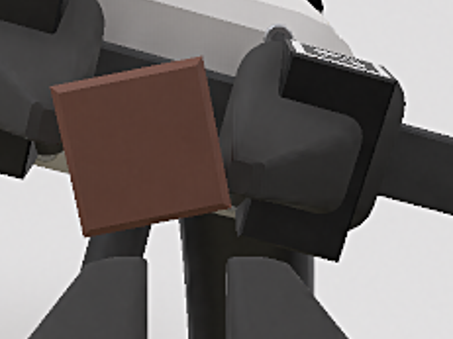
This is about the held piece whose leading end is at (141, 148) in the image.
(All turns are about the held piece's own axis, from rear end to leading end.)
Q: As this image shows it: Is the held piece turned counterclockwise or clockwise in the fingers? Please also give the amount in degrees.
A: 26° counterclockwise
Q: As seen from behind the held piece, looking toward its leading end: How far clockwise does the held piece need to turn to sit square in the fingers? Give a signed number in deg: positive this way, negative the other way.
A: -26
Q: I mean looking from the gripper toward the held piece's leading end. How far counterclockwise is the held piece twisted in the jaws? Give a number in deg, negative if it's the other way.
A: -26
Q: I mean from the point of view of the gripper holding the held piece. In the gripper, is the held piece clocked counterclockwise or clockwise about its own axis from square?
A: Clockwise
